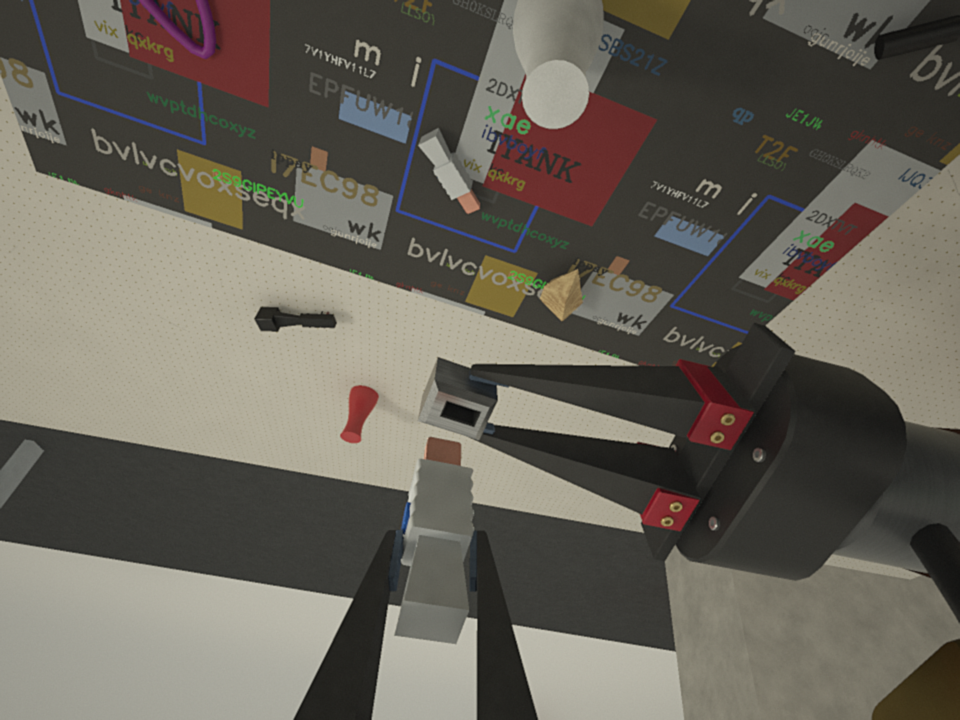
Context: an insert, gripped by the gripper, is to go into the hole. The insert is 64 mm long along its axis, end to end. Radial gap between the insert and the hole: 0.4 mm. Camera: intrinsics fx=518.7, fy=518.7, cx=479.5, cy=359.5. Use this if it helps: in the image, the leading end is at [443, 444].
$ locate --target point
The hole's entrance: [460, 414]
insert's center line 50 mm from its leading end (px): [434, 571]
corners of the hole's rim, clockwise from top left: [447, 402], [479, 412], [473, 425], [441, 415]
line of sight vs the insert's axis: 38°
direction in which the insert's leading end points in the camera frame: [-0.02, -0.48, 0.88]
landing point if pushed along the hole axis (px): [445, 418]

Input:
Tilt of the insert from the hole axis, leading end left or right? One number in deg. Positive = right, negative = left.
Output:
-1

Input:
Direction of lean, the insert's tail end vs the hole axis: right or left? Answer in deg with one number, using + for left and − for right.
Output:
-1

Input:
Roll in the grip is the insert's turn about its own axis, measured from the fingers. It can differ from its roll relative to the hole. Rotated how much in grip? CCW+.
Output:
-14°

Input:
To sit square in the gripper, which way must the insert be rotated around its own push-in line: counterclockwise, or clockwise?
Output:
It must be rotated counterclockwise, by 14 degrees.

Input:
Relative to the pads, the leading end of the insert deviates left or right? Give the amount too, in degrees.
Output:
left, 1°

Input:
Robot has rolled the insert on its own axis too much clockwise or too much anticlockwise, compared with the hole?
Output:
anticlockwise

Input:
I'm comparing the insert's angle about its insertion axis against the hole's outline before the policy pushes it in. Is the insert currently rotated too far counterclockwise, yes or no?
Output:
Yes.
